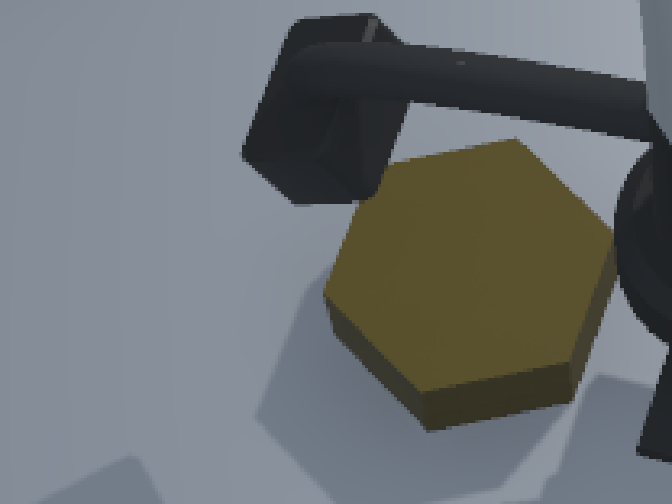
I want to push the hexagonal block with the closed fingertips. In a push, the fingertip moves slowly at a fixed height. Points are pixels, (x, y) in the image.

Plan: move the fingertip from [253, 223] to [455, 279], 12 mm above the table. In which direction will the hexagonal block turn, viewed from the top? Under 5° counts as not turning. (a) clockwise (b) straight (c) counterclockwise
b
